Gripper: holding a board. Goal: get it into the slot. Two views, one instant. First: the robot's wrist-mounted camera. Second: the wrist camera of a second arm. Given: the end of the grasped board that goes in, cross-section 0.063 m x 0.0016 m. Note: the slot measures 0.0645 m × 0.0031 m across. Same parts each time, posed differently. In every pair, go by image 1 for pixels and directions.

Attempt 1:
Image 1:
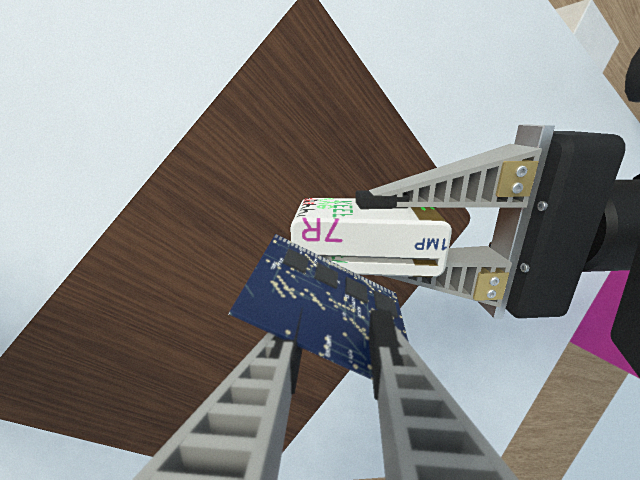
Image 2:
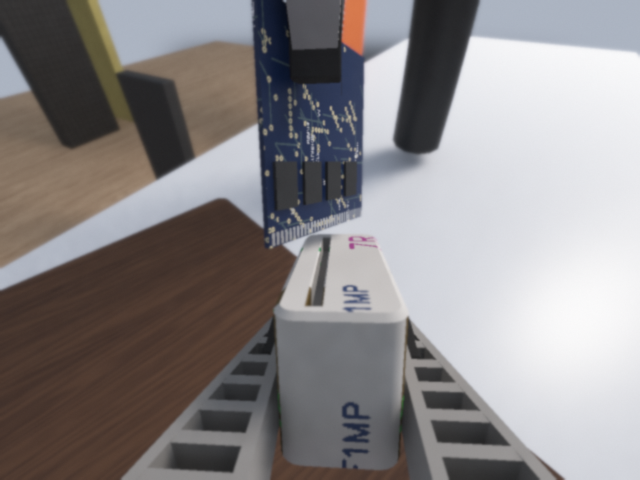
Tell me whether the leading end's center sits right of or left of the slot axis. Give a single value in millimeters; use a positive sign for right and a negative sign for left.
-15.8
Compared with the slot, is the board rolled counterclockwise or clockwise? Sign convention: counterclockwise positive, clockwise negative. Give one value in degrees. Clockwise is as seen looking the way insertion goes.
-26
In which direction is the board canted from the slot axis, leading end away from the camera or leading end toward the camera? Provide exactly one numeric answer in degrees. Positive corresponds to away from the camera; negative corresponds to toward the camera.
0

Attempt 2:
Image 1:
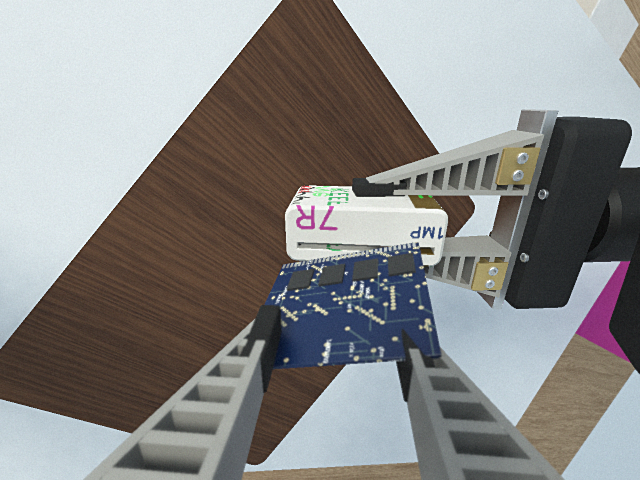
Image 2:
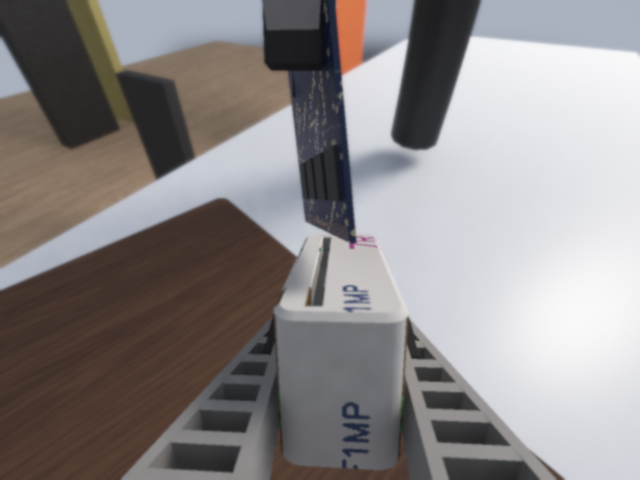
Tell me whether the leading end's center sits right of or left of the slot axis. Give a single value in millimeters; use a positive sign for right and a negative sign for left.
-8.1
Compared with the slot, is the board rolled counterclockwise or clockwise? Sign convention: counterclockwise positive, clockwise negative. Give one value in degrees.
16
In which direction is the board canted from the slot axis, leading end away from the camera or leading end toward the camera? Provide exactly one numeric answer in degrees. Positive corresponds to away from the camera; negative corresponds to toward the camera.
-5
